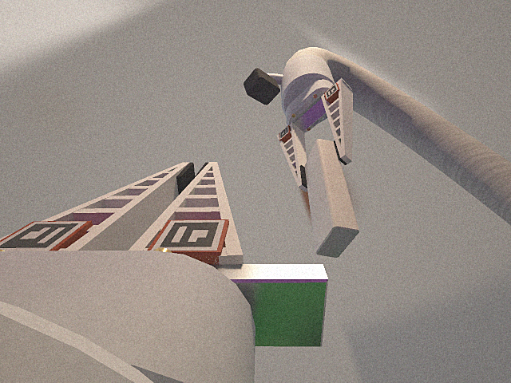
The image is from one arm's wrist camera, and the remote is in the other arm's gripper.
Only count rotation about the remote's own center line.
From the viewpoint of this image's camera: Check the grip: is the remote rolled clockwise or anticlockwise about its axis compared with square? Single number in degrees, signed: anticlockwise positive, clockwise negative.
29
